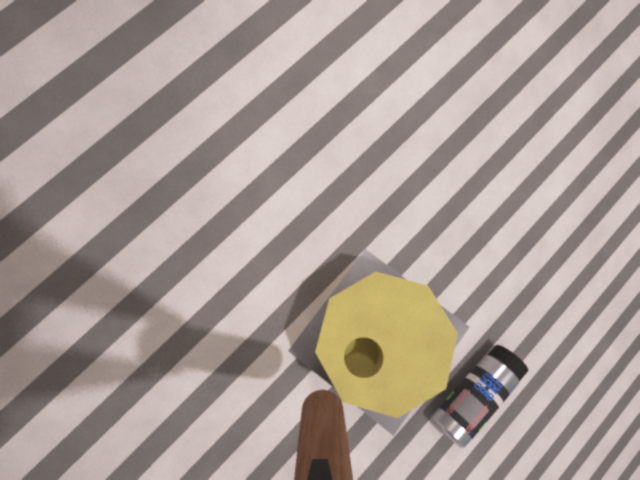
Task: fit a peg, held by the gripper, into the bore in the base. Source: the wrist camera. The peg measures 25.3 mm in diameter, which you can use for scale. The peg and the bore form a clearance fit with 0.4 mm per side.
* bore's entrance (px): [363, 357]
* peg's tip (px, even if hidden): [322, 409]
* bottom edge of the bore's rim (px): [364, 378]
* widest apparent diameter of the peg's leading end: 35 px
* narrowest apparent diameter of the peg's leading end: 35 px
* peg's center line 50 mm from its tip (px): [323, 450]
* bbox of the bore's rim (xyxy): [343, 337, 383, 378]
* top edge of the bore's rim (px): [363, 337]
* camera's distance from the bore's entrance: 28.8 cm
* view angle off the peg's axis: 22°
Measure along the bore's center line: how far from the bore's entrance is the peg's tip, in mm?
Unclear from nearly end-on: roughly 0 to 29 mm. A side view would settle it.
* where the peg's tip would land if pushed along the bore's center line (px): [322, 403]
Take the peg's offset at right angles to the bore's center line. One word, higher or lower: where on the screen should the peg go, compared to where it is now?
higher
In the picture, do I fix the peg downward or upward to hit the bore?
Fix it upward in the picture.
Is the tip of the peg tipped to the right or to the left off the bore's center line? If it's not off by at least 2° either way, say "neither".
neither
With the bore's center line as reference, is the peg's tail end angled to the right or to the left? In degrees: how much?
right, 1°
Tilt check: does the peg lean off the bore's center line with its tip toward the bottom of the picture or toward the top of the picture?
up
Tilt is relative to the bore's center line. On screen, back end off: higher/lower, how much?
Lower, 10°
